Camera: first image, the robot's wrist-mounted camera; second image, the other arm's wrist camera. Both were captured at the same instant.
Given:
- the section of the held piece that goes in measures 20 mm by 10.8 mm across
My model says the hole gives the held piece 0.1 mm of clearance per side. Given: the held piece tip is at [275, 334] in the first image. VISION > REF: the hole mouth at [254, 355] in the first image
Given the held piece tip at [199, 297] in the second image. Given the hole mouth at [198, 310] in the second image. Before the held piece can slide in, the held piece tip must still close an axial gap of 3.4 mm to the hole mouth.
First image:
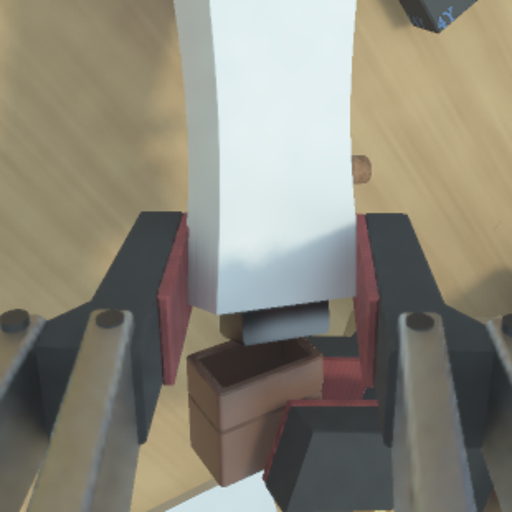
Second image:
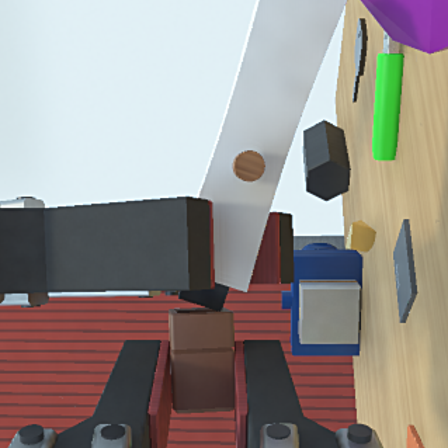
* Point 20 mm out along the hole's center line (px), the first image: [254, 269]
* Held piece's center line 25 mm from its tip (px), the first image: [271, 213]
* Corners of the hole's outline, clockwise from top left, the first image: [198, 357], [282, 327], [311, 353], [223, 386]
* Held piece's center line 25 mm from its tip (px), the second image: [231, 199]
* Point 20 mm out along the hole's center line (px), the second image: [195, 230]
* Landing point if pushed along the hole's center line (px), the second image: [199, 311]
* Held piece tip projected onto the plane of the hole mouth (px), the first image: [275, 348]
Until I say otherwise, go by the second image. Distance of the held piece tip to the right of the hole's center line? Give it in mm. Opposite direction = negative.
0.2
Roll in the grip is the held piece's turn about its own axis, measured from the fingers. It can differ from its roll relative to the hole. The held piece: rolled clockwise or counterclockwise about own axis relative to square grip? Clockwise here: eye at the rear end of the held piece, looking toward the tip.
Counterclockwise
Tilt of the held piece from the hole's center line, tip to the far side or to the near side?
Far side
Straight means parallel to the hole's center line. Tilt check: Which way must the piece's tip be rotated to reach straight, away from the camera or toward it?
The tip must be rotated 9° toward the camera.
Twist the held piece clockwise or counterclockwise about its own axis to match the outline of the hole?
Counterclockwise
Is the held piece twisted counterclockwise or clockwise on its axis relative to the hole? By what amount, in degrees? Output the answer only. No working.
2 degrees clockwise
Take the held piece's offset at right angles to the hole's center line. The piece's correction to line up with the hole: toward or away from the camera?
Away
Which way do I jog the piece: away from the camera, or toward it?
away
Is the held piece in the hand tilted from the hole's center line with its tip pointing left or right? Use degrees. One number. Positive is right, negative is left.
-20
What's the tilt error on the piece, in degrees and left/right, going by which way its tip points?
20° left
